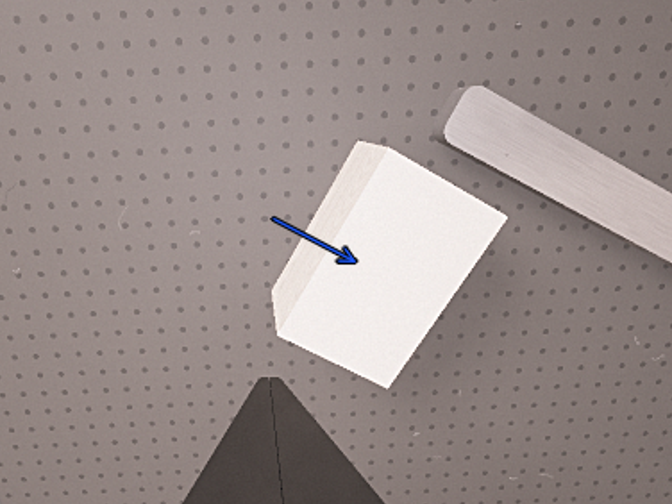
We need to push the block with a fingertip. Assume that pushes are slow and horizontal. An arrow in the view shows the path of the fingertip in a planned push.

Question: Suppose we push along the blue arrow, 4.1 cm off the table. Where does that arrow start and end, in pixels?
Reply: From [273, 218] to [354, 261]

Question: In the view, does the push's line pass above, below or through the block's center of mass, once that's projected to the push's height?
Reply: Through it

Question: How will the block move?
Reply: It slides along with almost no turn.
